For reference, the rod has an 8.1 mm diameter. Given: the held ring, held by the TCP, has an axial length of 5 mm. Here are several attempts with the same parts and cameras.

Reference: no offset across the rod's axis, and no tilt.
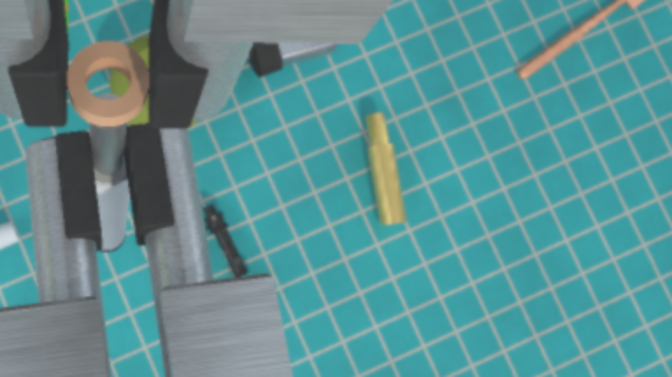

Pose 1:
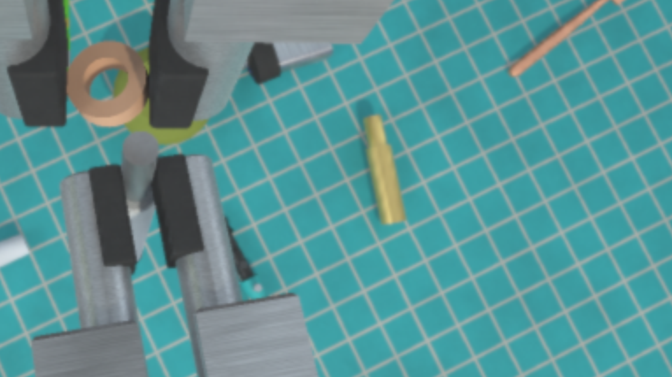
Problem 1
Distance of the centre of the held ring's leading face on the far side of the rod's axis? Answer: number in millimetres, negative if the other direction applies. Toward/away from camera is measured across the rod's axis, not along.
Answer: +3
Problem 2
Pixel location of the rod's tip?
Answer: (140, 148)

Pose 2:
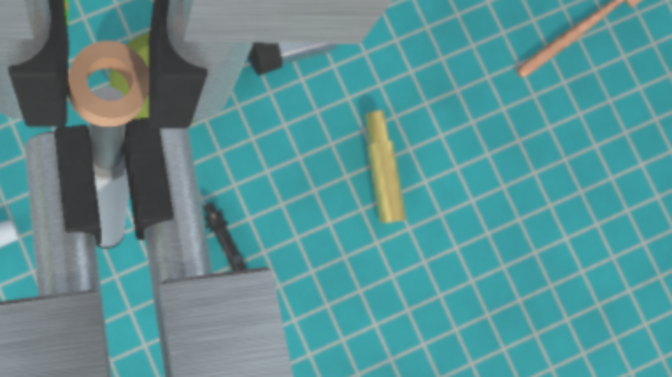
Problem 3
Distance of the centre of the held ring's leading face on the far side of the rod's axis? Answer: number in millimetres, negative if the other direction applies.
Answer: -1
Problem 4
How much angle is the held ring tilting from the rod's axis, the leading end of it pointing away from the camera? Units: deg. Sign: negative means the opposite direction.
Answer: +1.0
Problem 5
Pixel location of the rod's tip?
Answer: (107, 105)

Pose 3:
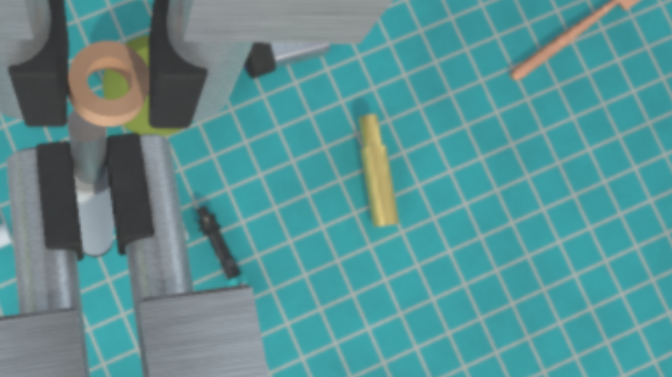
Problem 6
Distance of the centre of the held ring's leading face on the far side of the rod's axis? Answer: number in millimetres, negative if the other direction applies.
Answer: +2
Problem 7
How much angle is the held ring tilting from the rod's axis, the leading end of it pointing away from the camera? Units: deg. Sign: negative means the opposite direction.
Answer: -1.4
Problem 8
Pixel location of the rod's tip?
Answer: (86, 123)
